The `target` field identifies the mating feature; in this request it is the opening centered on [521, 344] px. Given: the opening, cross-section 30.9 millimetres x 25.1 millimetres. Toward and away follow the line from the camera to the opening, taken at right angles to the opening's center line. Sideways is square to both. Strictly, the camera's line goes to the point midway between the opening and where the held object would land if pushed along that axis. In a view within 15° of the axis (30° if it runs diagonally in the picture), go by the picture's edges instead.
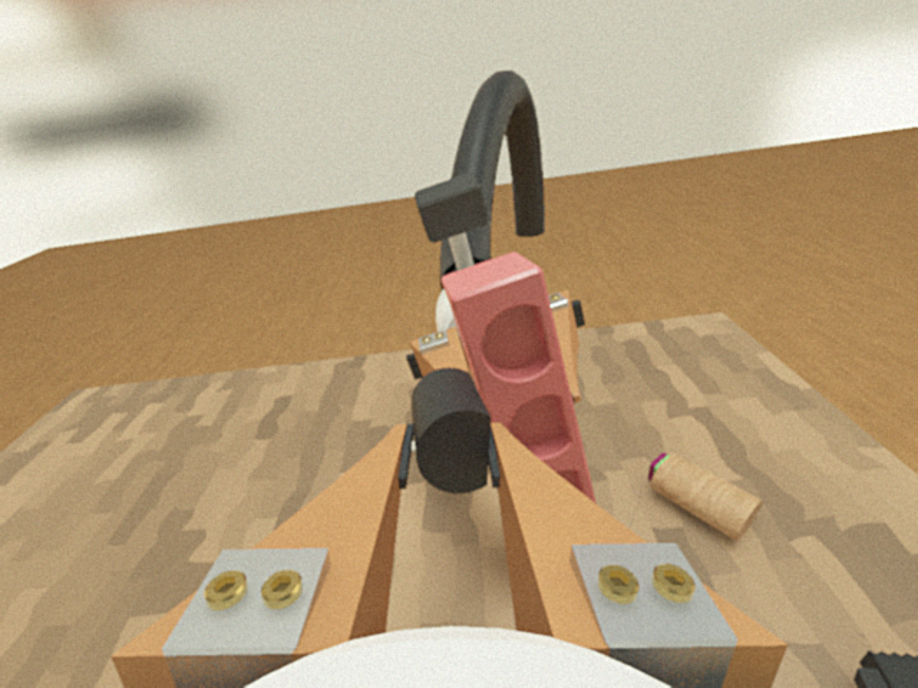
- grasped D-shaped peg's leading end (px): (447, 402)
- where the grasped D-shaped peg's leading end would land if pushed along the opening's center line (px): (443, 385)
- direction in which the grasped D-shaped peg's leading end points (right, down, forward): [-0.13, -0.30, 0.95]
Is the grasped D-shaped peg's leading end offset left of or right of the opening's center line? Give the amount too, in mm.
left, 34 mm
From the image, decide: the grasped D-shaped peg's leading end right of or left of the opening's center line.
left
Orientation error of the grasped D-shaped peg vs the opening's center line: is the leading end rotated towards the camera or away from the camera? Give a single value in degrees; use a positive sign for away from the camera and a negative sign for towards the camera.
4
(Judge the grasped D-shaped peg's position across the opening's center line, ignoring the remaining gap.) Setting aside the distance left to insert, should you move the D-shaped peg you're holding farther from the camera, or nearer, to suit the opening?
Nearer
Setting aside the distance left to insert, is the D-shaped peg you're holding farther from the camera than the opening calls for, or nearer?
Farther
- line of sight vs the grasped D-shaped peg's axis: 25 degrees
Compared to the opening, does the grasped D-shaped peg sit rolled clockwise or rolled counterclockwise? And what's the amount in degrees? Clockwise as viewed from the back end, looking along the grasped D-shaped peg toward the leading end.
clockwise, 20 degrees
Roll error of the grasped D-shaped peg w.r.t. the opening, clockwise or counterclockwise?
clockwise
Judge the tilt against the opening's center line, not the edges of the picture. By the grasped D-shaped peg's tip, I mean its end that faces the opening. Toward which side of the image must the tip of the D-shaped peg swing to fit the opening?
Right
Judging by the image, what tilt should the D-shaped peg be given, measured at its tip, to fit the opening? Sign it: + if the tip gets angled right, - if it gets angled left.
2°
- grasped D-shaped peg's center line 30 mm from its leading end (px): (459, 442)
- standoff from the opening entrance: 14 mm
